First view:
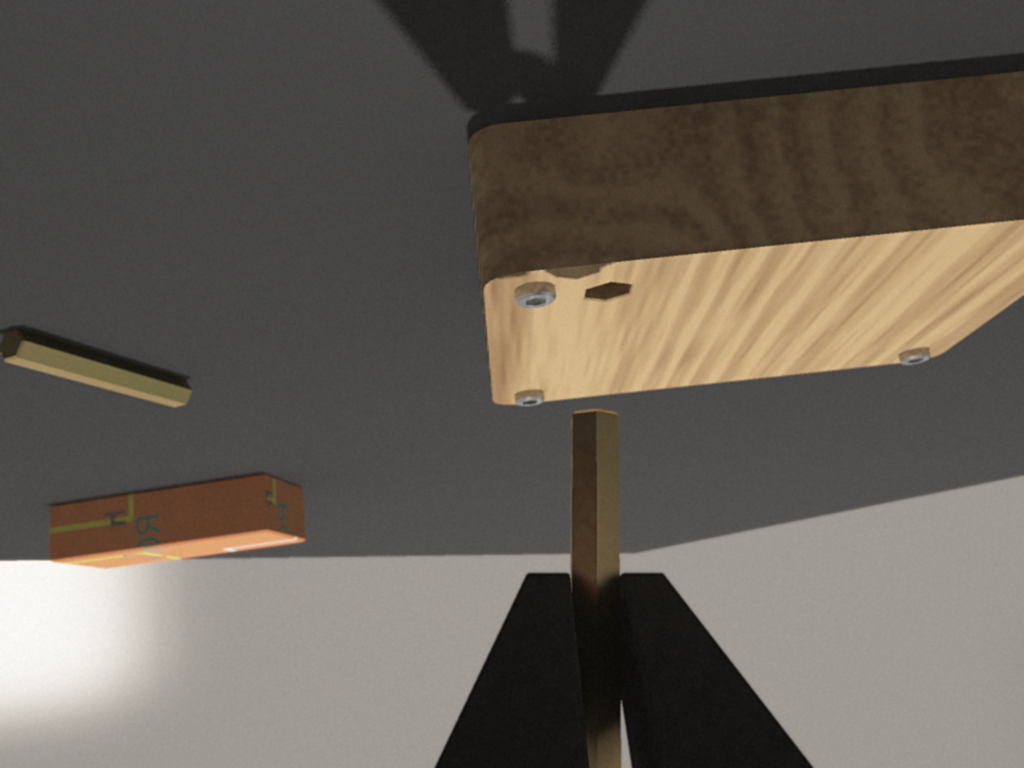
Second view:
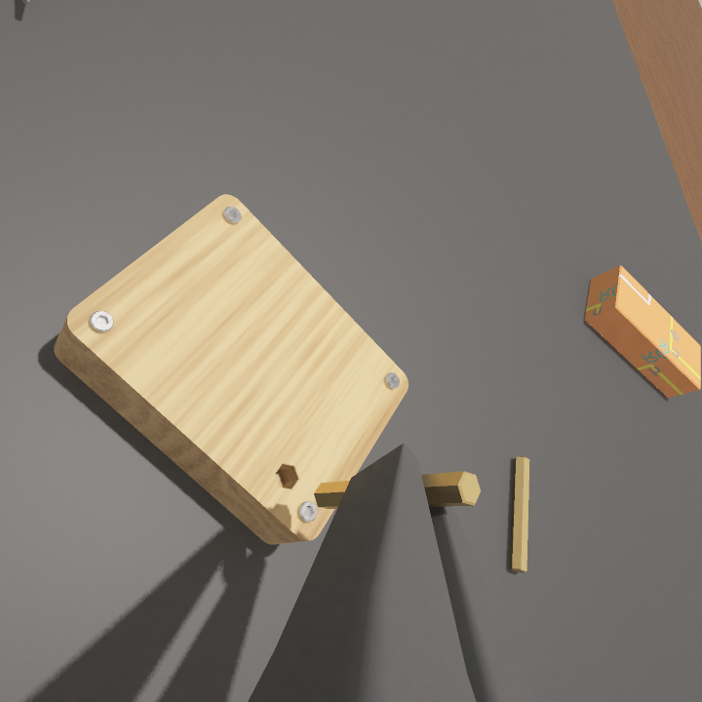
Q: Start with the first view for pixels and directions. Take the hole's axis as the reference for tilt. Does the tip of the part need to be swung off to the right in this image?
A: No.

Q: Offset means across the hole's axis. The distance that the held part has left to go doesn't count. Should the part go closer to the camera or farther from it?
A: Farther

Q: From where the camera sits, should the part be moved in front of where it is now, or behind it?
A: behind

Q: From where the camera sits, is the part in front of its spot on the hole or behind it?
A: in front

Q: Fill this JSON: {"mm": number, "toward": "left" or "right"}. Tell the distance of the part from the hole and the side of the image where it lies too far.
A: {"mm": 3, "toward": "left"}
